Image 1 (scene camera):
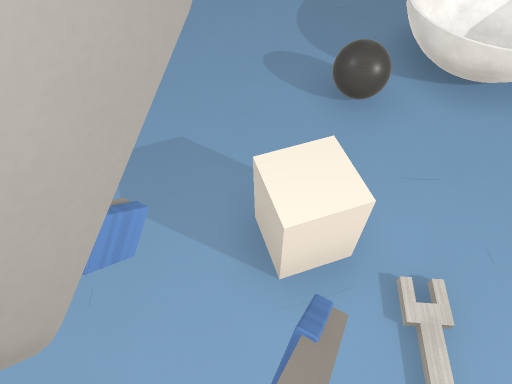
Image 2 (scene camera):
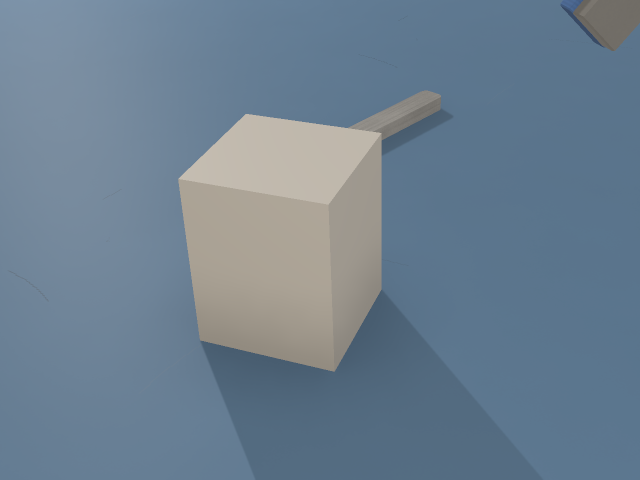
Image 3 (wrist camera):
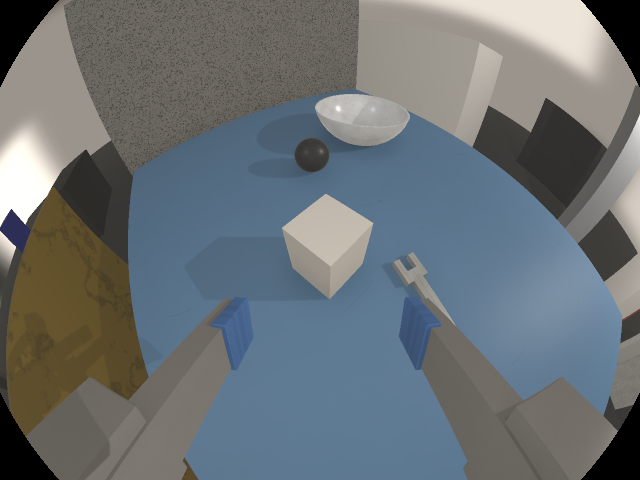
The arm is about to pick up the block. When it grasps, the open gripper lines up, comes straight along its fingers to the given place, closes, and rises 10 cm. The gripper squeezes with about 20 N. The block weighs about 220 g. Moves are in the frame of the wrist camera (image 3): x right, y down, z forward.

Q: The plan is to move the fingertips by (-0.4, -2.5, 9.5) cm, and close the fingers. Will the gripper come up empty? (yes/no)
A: yes

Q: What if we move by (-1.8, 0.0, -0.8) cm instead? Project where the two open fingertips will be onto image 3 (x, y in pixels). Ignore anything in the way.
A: (211, 320) and (368, 326)

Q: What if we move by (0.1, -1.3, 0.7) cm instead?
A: (254, 290) and (399, 289)

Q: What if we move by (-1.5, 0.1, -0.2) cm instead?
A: (221, 320) and (372, 324)

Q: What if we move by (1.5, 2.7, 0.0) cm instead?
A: (284, 367) and (422, 360)

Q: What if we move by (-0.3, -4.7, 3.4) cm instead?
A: (261, 226) and (379, 225)

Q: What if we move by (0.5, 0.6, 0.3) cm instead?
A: (264, 327) and (408, 325)

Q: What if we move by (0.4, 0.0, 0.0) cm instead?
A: (259, 319) and (409, 317)

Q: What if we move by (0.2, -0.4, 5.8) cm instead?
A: (276, 286) and (376, 285)
